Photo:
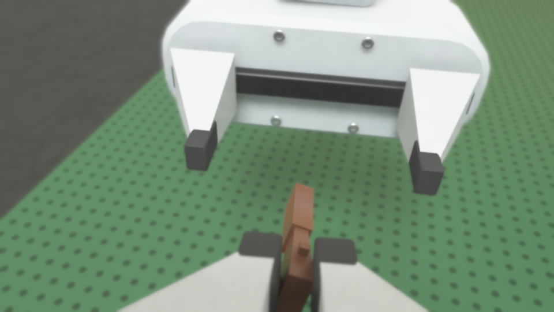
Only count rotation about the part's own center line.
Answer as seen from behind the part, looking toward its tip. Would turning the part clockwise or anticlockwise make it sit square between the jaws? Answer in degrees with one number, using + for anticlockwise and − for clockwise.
17
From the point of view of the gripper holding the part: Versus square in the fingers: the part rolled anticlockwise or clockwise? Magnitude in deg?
clockwise, 17 deg
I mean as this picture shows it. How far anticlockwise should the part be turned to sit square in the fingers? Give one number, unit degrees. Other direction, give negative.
17
